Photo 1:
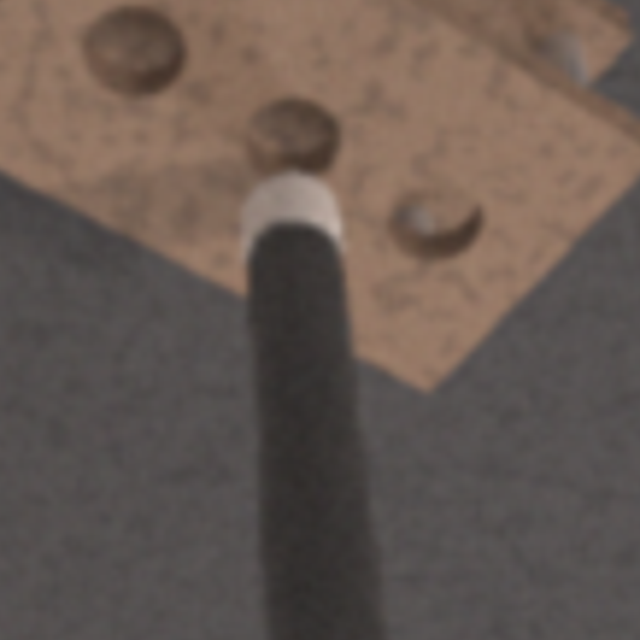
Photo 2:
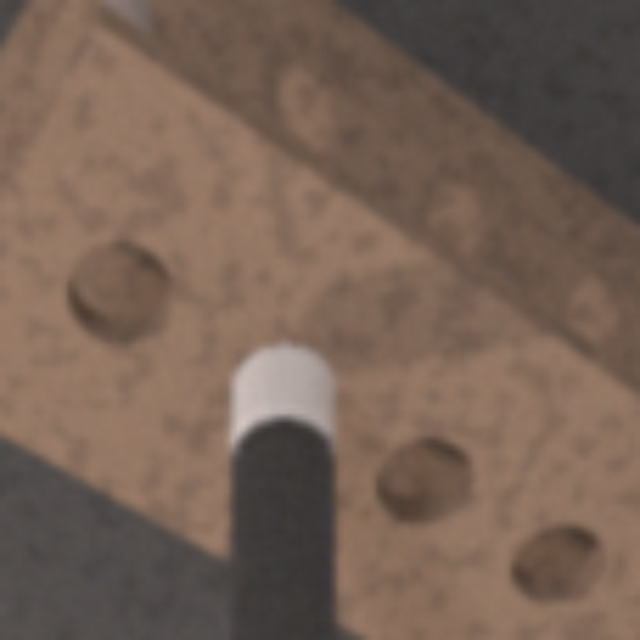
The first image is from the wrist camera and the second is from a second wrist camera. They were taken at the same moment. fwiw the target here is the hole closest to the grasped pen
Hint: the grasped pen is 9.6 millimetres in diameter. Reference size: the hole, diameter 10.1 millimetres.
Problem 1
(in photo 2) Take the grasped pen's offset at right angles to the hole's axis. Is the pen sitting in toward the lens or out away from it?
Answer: in

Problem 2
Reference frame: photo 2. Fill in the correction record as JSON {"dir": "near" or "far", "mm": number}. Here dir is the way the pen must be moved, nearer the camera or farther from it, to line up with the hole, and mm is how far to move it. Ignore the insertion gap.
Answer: {"dir": "far", "mm": 4.5}

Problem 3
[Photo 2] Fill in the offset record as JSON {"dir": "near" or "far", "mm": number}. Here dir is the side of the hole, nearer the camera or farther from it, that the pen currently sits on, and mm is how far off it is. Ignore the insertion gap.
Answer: {"dir": "near", "mm": 4.5}

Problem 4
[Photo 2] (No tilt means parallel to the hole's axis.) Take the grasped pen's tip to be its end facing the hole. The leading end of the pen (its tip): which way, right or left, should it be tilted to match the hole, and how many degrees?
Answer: Left, 2°

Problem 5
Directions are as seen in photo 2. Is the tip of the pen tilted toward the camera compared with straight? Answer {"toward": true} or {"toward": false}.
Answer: {"toward": true}
